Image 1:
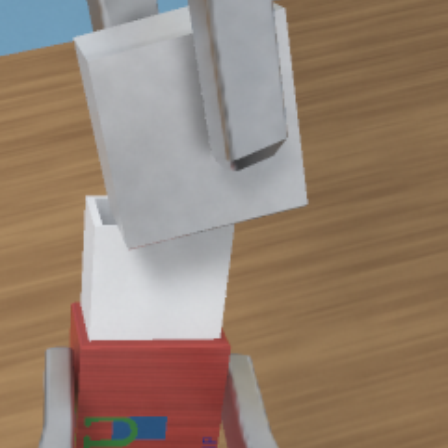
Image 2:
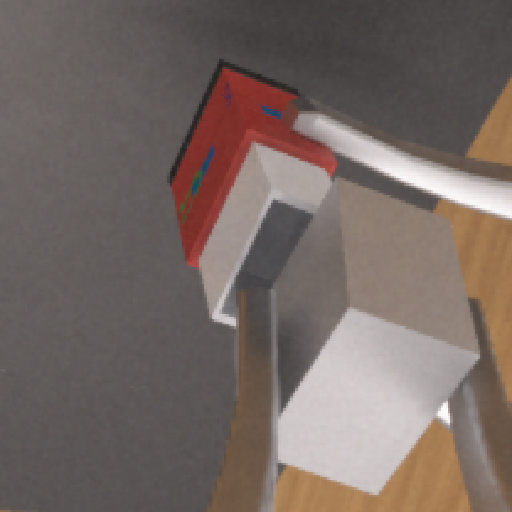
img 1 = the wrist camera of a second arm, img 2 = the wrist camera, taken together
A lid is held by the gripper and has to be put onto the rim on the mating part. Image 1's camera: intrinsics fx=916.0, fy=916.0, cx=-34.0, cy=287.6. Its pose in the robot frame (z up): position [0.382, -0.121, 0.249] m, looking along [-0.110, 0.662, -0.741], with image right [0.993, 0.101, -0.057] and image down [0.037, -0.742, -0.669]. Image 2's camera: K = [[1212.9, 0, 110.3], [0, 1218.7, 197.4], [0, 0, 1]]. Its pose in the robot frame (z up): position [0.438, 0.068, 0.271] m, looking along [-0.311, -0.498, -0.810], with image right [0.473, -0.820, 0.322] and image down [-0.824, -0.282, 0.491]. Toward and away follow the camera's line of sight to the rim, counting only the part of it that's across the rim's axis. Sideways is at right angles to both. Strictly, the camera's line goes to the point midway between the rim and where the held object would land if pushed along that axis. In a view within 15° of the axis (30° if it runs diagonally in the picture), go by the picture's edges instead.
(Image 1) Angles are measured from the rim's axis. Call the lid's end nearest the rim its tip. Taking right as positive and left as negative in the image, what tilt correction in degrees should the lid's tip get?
-14°
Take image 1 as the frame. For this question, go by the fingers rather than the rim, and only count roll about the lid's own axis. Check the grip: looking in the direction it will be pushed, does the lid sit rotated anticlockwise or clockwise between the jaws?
It sits rotated clockwise between the jaws.
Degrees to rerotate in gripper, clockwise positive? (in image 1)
-22°
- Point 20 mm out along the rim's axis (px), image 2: [308, 346]
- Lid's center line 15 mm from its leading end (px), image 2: [357, 348]
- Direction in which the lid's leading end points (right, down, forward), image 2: [0.10, -0.55, 0.83]
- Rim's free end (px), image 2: [280, 269]
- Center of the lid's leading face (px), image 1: [202, 208]
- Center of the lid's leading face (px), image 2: [349, 266]
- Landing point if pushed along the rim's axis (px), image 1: [200, 229]
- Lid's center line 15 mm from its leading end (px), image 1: [184, 98]
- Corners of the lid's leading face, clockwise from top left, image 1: [110, 209], [271, 169], [308, 206], [127, 251]
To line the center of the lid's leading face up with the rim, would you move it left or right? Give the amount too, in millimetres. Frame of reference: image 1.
Left, 5.9 mm
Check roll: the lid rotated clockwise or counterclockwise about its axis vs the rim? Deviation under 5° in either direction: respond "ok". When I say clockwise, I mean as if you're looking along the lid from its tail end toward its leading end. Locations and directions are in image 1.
ok
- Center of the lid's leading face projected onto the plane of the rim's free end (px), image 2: [344, 256]
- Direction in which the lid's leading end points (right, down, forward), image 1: [0.26, 0.87, 0.42]
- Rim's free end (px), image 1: [157, 210]
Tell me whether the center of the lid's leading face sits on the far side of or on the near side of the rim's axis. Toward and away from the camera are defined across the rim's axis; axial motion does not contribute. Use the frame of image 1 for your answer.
Near side
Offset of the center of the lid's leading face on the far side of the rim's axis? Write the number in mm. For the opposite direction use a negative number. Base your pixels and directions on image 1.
-5.5
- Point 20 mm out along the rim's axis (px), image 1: [169, 65]
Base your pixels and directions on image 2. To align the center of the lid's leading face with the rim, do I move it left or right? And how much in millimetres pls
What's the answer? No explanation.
Left, 7.9 mm
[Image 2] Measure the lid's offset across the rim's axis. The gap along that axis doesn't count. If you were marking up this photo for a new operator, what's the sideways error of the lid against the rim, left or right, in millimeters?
Right, 7.9 mm
